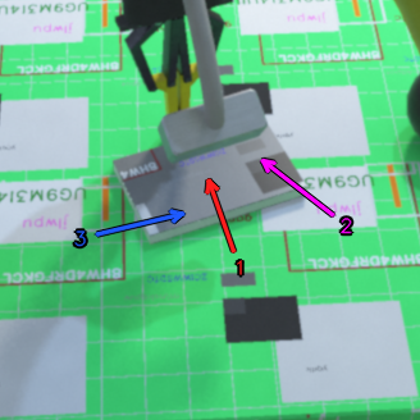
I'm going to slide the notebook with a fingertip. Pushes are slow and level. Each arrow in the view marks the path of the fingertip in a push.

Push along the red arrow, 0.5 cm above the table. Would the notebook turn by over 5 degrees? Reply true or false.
false
